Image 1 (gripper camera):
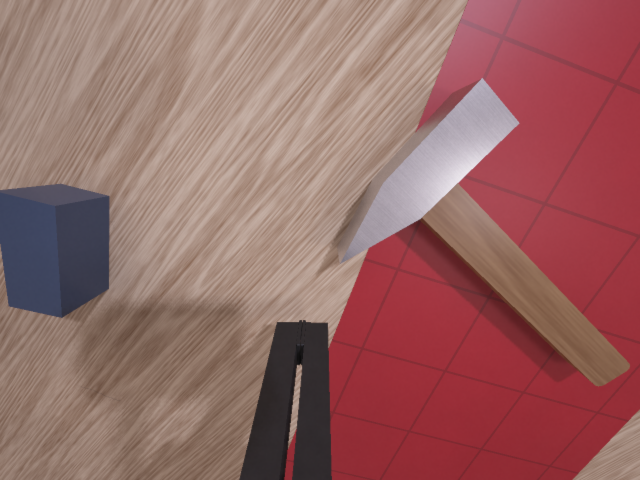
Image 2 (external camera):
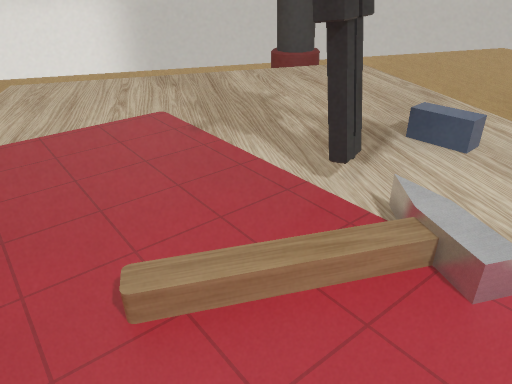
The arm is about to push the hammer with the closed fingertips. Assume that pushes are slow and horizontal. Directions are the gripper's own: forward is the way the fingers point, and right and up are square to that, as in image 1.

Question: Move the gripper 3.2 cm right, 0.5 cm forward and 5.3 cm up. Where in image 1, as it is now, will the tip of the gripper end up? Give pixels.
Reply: (369, 236)

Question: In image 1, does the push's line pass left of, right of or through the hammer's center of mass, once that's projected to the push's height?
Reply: Left of it

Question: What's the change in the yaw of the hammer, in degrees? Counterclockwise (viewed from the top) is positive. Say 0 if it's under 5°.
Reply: -14

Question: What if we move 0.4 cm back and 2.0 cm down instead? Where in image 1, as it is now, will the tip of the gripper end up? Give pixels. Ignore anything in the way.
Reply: (302, 362)

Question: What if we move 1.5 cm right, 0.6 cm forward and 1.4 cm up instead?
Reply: (330, 302)

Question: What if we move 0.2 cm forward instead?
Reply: (303, 326)
